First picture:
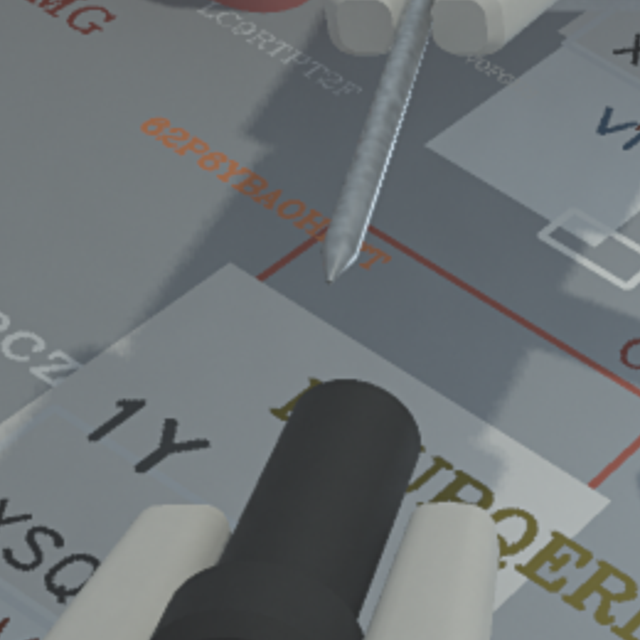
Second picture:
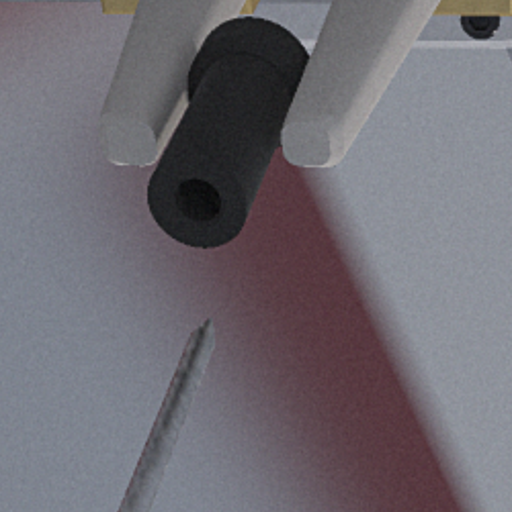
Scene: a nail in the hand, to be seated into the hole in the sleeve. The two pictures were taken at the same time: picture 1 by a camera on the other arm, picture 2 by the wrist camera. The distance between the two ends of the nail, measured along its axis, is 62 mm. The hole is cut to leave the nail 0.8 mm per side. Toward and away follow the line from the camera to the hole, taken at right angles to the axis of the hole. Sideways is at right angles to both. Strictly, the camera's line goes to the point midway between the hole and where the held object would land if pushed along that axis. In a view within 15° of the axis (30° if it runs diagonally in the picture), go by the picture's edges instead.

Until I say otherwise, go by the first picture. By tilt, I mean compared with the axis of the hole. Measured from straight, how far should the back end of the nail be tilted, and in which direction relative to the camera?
3°, away from the camera
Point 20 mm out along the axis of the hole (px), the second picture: (144,315)
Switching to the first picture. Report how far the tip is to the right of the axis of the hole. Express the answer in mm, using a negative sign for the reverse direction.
-6
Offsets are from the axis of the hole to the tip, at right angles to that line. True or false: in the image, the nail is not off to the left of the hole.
False
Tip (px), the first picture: (329,282)
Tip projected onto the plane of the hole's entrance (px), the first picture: (325,290)
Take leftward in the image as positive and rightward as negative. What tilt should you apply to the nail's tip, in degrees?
4°
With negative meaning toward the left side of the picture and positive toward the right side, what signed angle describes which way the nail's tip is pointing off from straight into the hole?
+4°
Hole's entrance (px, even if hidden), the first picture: (355,436)
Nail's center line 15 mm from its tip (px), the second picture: (170,418)
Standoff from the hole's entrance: 1 mm
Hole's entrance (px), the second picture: (197,202)
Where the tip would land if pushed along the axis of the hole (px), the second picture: (213,313)
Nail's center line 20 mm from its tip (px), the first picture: (379,133)
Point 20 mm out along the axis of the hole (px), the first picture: (414,297)
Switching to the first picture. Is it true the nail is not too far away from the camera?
Yes
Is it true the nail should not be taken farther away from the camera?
No
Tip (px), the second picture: (210,319)
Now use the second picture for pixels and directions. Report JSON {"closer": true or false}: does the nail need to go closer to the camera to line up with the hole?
{"closer": true}
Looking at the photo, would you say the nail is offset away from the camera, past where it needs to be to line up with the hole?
Yes
